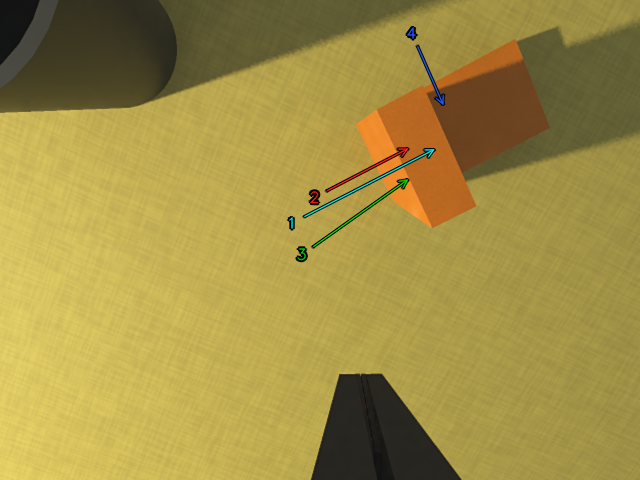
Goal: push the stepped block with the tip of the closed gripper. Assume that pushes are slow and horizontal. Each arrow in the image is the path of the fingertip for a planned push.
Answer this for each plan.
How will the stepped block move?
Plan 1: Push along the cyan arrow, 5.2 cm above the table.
It slides along with almost no turn.
